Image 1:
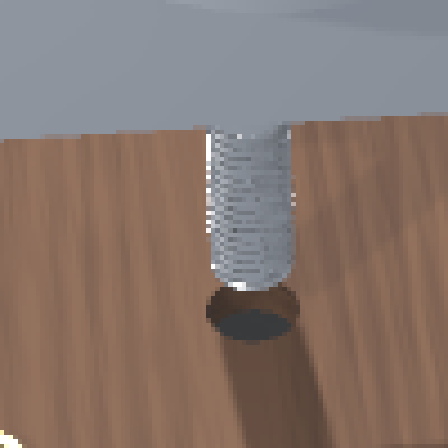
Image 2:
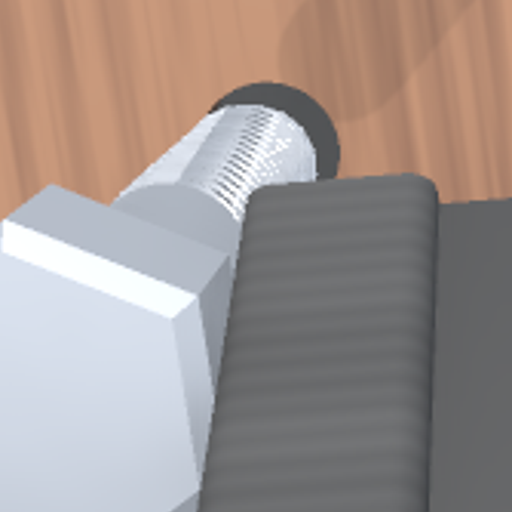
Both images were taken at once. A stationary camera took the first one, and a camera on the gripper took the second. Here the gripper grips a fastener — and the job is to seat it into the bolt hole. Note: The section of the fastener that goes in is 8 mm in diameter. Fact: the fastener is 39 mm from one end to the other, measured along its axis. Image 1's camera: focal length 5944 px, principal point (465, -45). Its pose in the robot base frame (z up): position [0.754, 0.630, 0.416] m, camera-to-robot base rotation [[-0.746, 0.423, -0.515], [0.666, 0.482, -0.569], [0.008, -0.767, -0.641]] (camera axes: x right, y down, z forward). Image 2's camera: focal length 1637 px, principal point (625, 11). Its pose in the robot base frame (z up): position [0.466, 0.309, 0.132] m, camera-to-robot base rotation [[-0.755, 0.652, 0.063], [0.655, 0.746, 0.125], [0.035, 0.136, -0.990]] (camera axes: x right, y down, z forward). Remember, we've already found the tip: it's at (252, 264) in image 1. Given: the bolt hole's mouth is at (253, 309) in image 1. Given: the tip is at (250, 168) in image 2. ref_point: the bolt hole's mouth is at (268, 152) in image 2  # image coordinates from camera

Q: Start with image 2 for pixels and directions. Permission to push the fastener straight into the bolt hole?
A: Yes. It's lined up and straight, so guide it straight in.
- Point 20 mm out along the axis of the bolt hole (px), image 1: (249, 151)
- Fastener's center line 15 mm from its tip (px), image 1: (248, 144)
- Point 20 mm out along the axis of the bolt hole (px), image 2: (195, 241)
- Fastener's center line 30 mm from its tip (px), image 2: (103, 341)
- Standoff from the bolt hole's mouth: 5.6 mm
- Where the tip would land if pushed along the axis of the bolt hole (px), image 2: (268, 147)
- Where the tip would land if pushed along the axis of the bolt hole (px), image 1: (252, 307)
